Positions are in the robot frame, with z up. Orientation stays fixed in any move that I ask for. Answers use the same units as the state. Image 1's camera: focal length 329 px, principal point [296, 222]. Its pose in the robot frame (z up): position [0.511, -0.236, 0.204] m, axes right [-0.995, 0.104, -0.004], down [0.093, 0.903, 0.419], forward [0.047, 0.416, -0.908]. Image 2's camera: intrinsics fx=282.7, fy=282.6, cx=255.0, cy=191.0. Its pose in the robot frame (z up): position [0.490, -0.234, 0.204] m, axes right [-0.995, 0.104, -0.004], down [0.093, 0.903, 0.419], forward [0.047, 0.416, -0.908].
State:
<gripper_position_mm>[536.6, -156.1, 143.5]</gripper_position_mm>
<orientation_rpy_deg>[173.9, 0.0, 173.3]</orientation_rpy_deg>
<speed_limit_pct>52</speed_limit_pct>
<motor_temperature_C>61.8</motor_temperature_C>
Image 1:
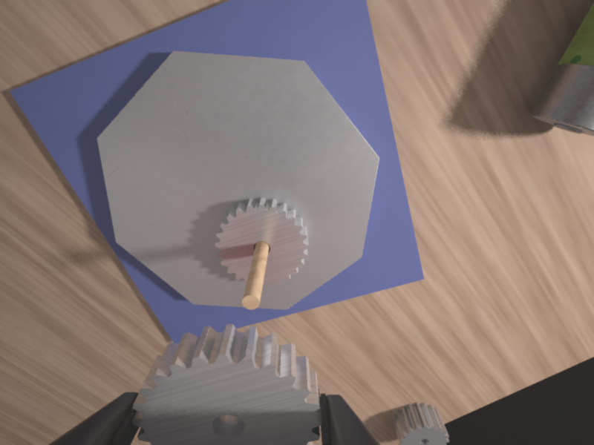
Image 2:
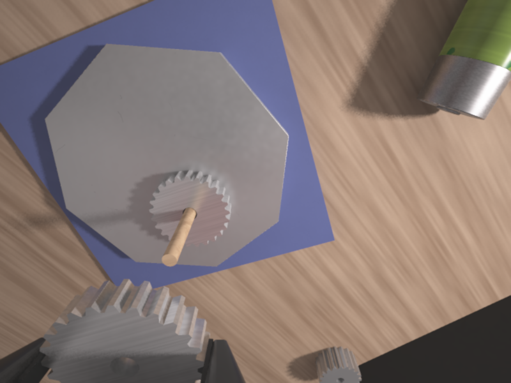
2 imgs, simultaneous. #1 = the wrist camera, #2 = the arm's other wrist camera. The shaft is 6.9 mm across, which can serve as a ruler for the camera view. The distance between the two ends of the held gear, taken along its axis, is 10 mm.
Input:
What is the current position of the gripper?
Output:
[536.6, -156.1, 143.5]
